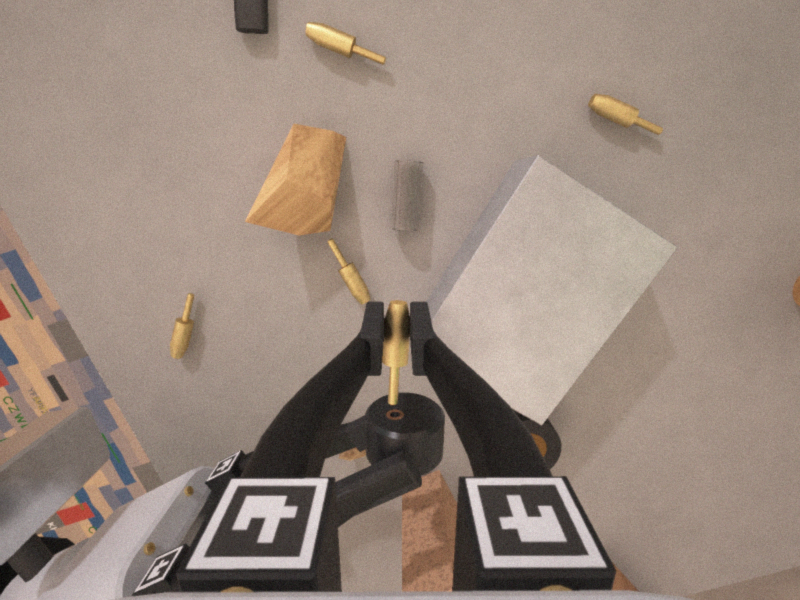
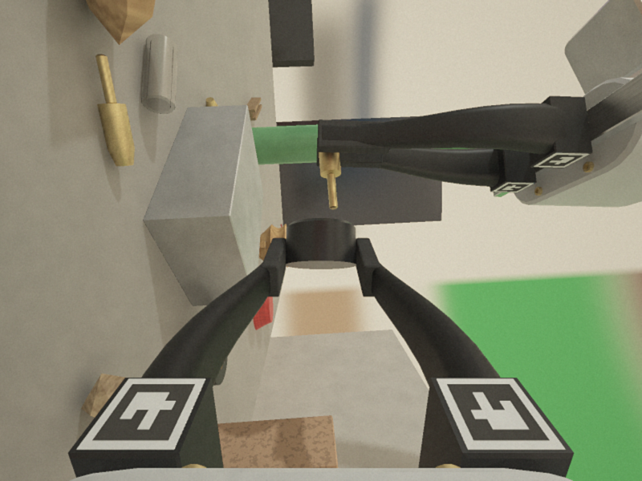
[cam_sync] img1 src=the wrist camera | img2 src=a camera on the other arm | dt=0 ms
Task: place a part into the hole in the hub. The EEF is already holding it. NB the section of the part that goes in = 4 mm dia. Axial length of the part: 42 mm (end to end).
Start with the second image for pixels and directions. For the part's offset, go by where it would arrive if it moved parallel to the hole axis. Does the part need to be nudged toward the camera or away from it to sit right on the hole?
Away from it
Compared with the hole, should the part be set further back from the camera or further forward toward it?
Further back
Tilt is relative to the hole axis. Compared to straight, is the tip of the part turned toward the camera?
Yes
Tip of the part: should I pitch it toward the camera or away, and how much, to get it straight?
Away, 2°
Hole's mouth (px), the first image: (395, 414)
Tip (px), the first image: (392, 403)
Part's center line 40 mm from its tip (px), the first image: (398, 308)
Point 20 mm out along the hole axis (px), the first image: (395, 371)
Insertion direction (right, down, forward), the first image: [-0.01, 0.95, 0.31]
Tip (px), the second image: (333, 208)
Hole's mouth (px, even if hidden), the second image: (326, 223)
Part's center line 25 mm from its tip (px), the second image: (329, 161)
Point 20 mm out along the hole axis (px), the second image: (326, 184)
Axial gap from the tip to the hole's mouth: 7.4 mm
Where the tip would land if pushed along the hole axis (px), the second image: (333, 223)
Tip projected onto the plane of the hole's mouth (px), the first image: (392, 419)
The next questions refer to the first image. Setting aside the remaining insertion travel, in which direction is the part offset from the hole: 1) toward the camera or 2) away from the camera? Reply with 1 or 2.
1
